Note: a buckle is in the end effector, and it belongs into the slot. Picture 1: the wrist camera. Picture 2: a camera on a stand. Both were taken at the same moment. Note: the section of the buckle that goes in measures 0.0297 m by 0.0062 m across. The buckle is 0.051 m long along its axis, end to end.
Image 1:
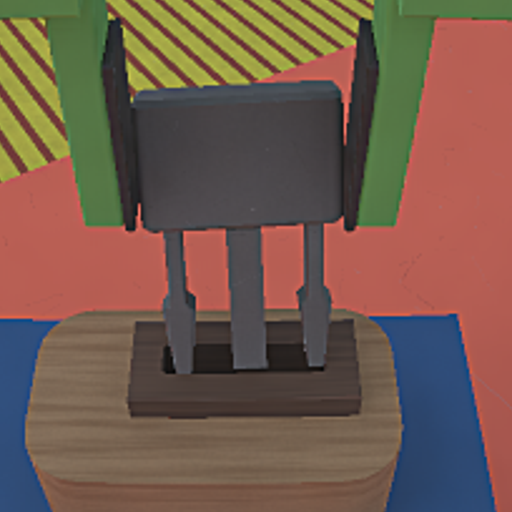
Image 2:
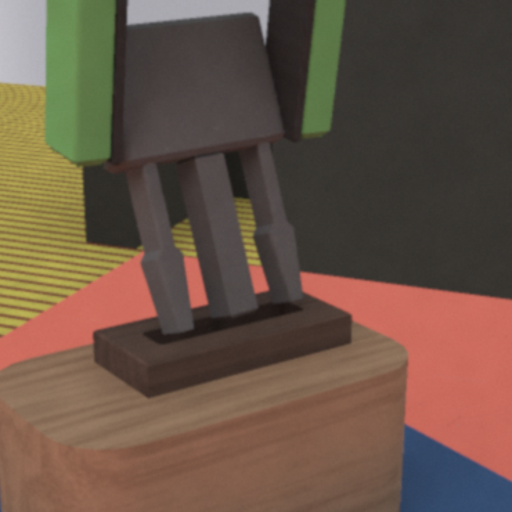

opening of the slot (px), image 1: x=244, y=358
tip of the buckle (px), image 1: x=249, y=361
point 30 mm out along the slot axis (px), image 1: x=241, y=244
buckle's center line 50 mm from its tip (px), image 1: x=236, y=93
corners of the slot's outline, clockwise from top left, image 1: x=163, y=344, x=325, y=342, x=327, y=371, x=161, y=373
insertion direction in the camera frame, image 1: [0.02, 0.75, 0.66]
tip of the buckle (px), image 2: x=235, y=315
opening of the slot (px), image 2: x=224, y=321
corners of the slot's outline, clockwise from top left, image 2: x=139, y=333, x=283, y=299, x=305, y=309, x=160, y=345
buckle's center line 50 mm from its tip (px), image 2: x=169, y=28
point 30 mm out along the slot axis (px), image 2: x=223, y=151
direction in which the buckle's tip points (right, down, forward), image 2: [0.22, 0.97, 0.10]
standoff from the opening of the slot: 1.4 mm
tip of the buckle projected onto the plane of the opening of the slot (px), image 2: x=235, y=322
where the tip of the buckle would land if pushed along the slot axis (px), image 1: x=249, y=365
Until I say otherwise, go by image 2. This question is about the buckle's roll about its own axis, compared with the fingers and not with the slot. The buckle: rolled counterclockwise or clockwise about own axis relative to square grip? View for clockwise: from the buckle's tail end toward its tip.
counterclockwise
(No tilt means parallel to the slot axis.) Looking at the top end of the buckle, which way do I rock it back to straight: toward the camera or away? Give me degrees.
Toward the camera, 16°
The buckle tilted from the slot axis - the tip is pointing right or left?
right
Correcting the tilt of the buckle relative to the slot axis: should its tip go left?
yes
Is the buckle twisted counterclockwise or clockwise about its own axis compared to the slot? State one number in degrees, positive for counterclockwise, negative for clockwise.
+2
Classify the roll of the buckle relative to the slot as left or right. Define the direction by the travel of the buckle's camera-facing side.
right
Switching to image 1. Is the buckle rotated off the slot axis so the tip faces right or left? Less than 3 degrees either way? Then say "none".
none
